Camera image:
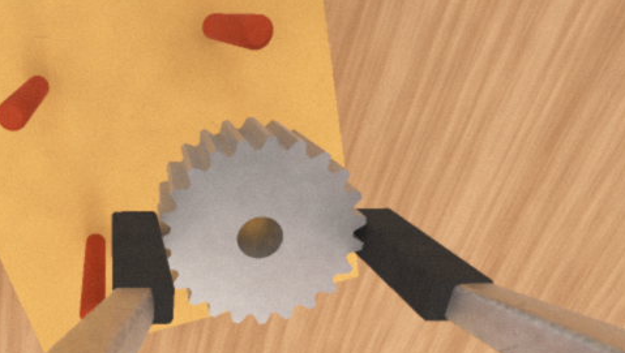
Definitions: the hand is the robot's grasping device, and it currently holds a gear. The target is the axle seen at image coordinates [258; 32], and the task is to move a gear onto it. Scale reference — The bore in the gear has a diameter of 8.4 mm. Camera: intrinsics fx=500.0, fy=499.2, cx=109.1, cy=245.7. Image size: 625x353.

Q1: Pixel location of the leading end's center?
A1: x=241, y=202
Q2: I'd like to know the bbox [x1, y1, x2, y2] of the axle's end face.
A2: [246, 20, 269, 45]
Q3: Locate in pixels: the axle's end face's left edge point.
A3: x=246, y=32
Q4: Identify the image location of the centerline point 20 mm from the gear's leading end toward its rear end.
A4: x=259, y=237
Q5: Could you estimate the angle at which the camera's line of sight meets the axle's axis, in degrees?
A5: 16°
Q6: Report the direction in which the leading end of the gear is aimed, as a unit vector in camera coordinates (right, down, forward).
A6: [0.07, -0.40, 0.91]
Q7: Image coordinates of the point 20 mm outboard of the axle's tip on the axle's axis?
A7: x=292, y=37
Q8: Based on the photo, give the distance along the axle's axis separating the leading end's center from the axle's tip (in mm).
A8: 2 mm
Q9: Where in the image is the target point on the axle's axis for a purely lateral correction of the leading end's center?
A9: x=260, y=33
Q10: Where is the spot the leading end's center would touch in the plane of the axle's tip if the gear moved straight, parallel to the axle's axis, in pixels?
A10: x=239, y=200
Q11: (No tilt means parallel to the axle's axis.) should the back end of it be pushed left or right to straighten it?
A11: right
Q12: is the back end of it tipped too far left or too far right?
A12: left
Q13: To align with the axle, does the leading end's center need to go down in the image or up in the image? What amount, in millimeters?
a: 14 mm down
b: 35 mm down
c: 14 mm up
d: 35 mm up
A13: d
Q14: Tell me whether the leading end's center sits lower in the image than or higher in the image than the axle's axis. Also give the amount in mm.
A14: lower, 35 mm
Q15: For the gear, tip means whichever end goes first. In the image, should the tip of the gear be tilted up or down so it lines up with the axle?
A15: up
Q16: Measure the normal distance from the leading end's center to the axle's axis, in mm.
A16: 35 mm
